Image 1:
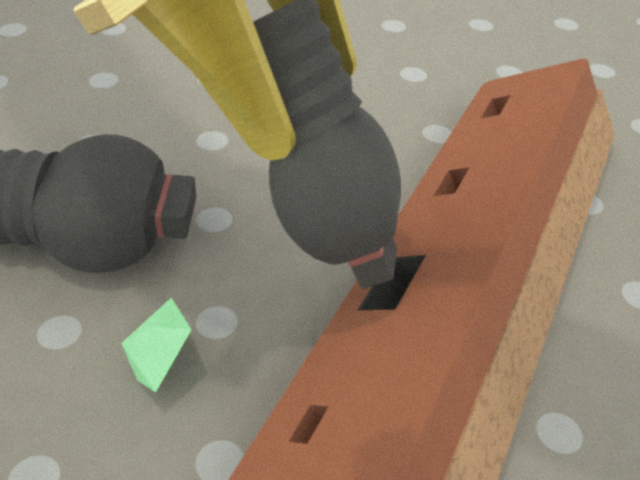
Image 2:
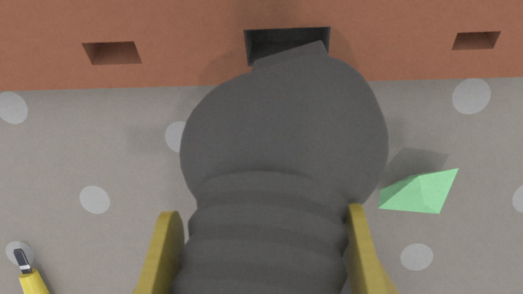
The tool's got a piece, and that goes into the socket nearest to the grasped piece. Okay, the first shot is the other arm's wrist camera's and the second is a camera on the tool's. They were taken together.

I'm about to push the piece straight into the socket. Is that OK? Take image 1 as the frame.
No. Tilt the piece's rear end 8° toward the camera, pivoting on its tip. Roll it 24° clockwise, as seen from its rear end. Move the piece 1.3 mm right and 1.5 mm away from the camera. Then guide it straight in.

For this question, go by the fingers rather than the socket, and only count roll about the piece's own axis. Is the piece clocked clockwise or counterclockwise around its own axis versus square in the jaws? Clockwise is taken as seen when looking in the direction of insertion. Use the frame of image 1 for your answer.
Counterclockwise
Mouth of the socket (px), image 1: (392, 282)
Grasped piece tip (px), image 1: (380, 268)
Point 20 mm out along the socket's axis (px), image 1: (365, 228)
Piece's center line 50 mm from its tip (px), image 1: (306, 112)
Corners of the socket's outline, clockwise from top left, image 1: (390, 258), (424, 256), (394, 308), (359, 309)
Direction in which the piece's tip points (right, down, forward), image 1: [0.43, 0.85, 0.30]
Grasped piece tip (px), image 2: (293, 61)
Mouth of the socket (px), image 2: (287, 47)
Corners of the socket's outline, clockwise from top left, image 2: (245, 31), (328, 28), (325, 62), (249, 64)
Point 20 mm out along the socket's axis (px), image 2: (287, 93)
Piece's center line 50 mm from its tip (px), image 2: (267, 223)
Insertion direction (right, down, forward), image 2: [0.04, -0.77, 0.64]
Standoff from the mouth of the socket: 6.8 mm
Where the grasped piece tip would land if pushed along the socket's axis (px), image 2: (293, 47)
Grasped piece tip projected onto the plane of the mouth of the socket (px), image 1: (389, 286)
